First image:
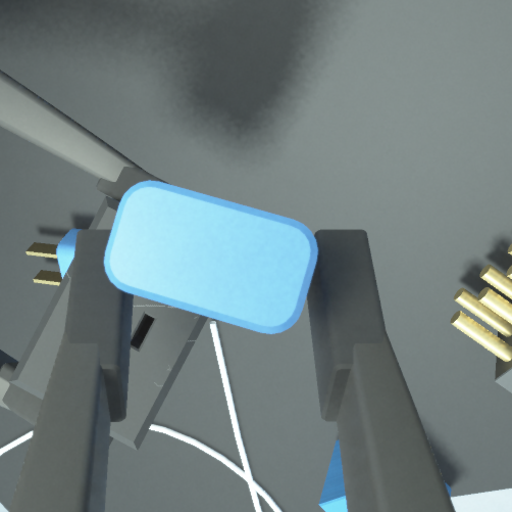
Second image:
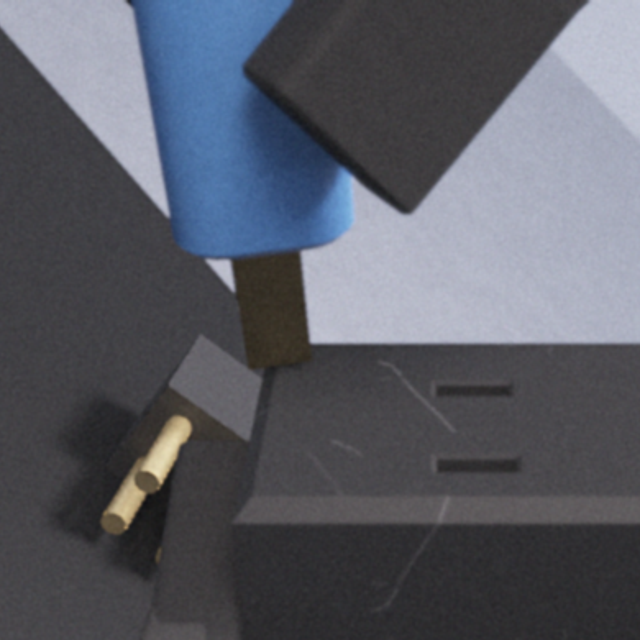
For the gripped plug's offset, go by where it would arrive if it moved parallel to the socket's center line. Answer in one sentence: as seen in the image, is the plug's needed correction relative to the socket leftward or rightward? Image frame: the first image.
Its needed correction is leftward.

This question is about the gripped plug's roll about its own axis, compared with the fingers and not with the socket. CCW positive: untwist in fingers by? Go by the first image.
+16.5°

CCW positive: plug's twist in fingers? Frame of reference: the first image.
-16.5°

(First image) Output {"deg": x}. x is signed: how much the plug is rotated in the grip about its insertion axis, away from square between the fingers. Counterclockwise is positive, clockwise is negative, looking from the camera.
{"deg": -16.5}

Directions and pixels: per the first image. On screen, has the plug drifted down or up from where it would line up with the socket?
Up

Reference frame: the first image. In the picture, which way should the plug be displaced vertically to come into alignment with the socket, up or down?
Down

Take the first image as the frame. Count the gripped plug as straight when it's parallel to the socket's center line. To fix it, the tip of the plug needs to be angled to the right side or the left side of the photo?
It needs to be angled to the left side.

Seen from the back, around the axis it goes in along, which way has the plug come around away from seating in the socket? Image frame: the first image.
Counterclockwise

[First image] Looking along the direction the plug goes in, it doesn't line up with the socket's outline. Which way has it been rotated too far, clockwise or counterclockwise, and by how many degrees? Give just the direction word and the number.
counterclockwise 11.7

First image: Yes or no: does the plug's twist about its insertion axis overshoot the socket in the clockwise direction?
No

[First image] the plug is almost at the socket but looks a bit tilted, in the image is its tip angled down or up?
its tip is angled down.

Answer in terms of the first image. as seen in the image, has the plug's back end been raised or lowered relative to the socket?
it's been raised.

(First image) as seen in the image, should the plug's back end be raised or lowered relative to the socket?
it should be lowered.
